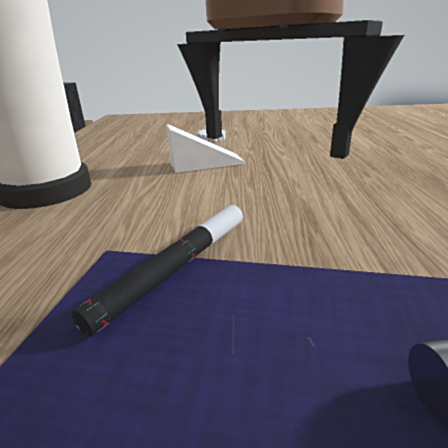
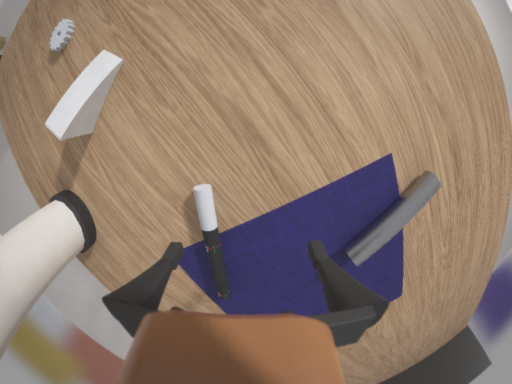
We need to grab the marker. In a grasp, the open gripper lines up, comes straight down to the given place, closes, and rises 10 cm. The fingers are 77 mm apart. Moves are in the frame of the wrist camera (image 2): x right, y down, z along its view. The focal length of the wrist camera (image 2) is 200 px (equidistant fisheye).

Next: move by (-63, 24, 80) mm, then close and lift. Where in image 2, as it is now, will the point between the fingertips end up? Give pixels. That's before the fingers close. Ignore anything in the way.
(189, 246)

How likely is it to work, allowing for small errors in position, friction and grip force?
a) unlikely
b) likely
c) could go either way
b

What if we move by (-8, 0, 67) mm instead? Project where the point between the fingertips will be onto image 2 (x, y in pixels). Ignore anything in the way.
(240, 228)

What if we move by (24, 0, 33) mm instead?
(278, 236)
